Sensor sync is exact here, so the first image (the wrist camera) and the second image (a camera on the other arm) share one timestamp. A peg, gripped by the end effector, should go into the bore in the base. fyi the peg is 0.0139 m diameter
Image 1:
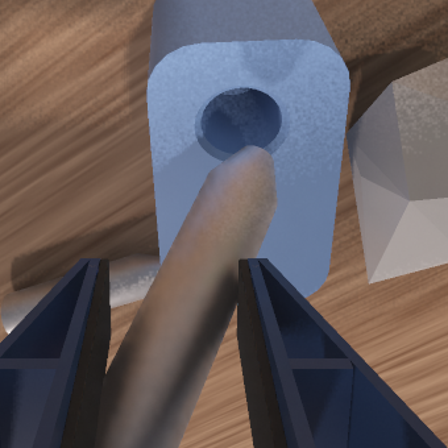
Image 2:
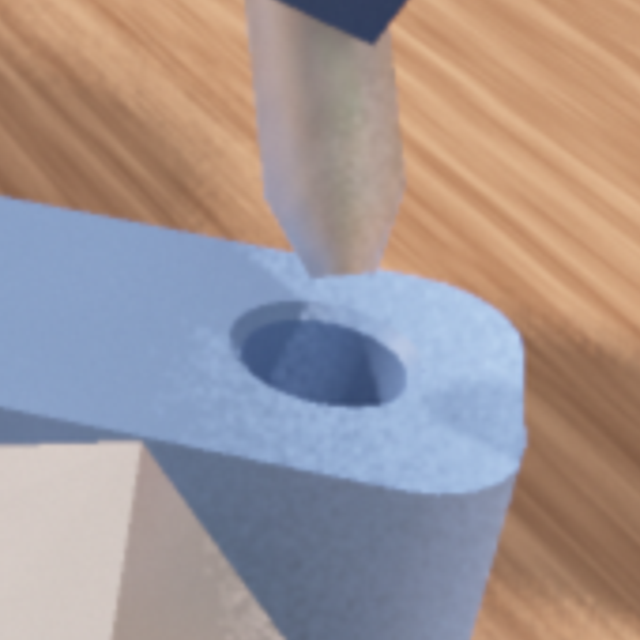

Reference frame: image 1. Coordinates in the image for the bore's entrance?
[242, 126]
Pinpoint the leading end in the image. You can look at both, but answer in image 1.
[257, 156]
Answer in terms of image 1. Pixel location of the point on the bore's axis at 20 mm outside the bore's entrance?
[253, 191]
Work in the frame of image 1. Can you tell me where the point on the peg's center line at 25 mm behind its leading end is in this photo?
[204, 271]
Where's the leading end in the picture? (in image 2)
[343, 275]
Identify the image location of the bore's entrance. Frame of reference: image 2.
[326, 351]
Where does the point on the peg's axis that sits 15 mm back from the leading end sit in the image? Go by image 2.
[327, 124]
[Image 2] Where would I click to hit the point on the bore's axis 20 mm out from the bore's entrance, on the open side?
[363, 178]
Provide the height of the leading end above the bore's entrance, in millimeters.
10.2
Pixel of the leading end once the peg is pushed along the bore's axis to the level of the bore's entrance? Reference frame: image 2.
[324, 362]
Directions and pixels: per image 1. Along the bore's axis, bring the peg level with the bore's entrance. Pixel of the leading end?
[251, 125]
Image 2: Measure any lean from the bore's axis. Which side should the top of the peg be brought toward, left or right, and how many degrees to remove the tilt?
Right, 18°
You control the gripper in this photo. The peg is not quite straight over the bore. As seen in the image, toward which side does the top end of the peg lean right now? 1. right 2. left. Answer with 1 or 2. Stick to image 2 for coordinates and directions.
2
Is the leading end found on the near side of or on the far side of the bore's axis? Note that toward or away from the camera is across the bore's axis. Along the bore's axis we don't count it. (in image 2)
Near side
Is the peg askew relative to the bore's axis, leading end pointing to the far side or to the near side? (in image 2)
Near side
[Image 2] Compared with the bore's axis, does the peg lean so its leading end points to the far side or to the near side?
Near side
